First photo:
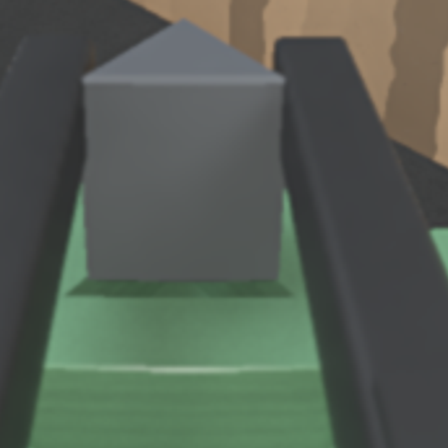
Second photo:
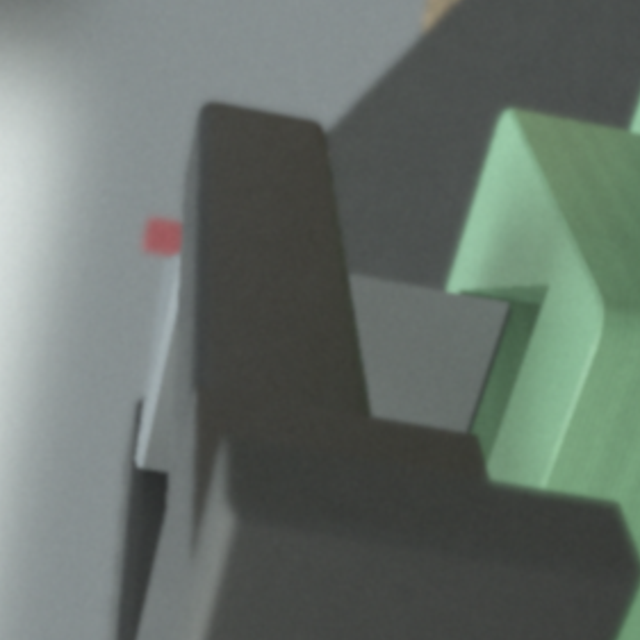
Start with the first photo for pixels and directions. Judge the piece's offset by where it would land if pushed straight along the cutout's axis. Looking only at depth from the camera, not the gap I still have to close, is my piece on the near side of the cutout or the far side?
It's on the near side.
